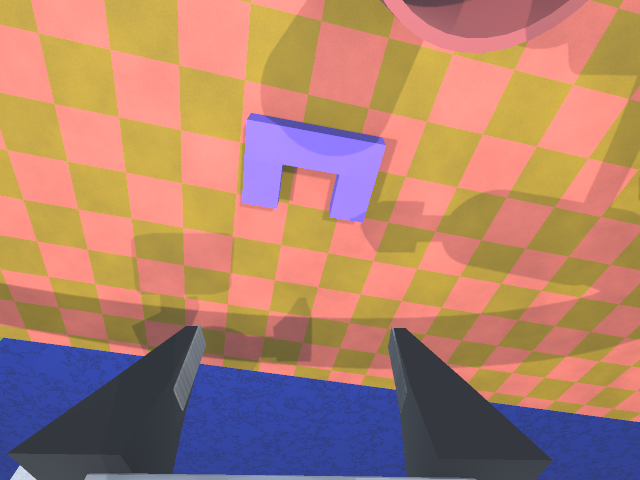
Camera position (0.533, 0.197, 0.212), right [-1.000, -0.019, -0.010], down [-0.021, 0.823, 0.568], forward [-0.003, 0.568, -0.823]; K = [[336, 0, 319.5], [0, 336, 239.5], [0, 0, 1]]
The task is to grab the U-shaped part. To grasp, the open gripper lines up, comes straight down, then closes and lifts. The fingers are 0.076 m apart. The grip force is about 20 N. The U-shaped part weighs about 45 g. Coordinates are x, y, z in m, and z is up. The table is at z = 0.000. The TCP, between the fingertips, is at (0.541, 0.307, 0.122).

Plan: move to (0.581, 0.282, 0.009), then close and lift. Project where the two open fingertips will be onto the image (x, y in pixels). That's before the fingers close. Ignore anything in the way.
(185, 165) and (303, 166)

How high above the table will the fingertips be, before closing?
0.009 m

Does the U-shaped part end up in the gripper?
No

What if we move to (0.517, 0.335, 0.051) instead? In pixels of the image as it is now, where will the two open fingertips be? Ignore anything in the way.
(282, 274) and (403, 275)

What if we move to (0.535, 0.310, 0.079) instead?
(240, 272) and (387, 273)

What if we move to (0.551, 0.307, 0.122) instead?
(179, 334) and (365, 336)

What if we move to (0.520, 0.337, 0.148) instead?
(250, 439) and (443, 441)
